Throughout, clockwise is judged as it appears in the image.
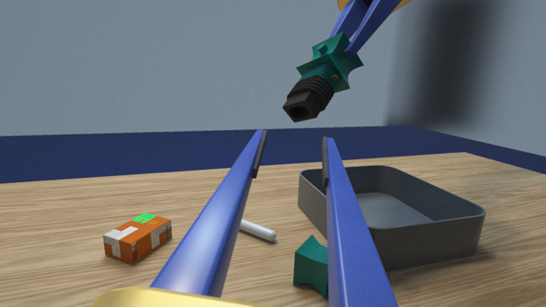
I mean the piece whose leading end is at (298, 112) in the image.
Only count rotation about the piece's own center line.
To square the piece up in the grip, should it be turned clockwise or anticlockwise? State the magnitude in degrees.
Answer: Anticlockwise, 8°
